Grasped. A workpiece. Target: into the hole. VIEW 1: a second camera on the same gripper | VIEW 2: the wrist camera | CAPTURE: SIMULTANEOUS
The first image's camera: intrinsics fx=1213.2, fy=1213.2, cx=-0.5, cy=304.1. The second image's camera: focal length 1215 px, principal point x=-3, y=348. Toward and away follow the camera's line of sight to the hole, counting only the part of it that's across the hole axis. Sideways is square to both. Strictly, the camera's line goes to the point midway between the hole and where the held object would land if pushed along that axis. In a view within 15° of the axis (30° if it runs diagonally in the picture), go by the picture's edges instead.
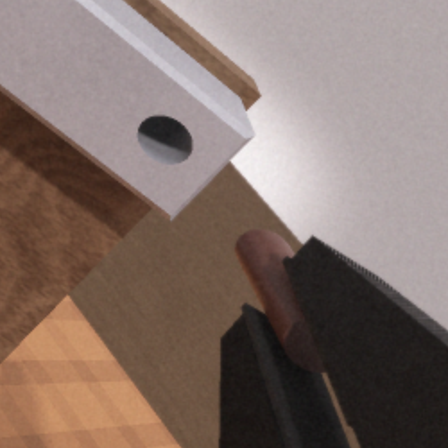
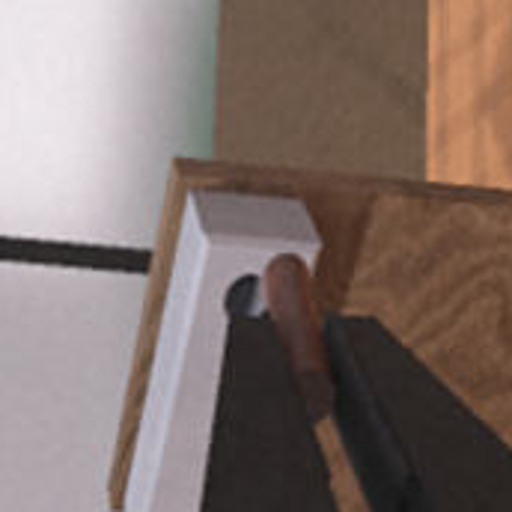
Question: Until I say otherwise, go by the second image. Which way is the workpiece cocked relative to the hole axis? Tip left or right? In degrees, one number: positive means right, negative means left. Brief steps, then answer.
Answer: Tip at x=285, y=280
20 mm back along its center line: x=298, y=357
If it were straight, that would be at x=315, y=356
The difference has a component of 16.0 px left
At about 7.88 px/mm, that's 16.0 / 7.88 = 2.0 mm
Its back end leans asin(2.0 / 20) = 6° that way, so its tip points right
Answer: 6
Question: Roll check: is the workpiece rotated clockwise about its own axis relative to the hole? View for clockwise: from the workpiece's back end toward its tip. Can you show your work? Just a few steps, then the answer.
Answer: Across its tip, its midline runs from x=261, y=278 to x=309, y=281
Matched to the hole, that would run from x=261, y=276 to x=308, y=283
So it's rolled about 6° counterclockwise
Answer: no
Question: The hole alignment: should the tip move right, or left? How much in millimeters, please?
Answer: left, 6.5 mm
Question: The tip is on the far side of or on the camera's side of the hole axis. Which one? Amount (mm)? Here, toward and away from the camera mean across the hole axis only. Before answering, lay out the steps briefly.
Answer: The second image: tip at x=285, y=280, hole at x=246, y=299
The first image: tip at x=263, y=253, hole at x=165, y=140
Let g be the gap along the axis, d the offset away from the second image's camera, and s the offset to the right in the second image
s ≈ 6.5 mm
In the second image it looks -0.9 mm out along the axis: 0.54 g + 0.84 d - 0.02 s = -0.9
In the first image it looks 19.5 mm out along the axis: 0.41 g - 0.4 d + 0.82 s = 19.5
Solving: g = 20.7 mm, d = -14.2 mm
Answer: camera's side, 14.2 mm
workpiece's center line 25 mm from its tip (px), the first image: x=308, y=330
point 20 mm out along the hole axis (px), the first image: x=179, y=196
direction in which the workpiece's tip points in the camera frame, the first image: [-0.03, -0.43, 0.90]
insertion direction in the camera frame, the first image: [0.02, -0.52, 0.86]
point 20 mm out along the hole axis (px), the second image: x=268, y=366
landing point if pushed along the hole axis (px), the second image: x=259, y=214
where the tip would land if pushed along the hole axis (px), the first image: x=241, y=191
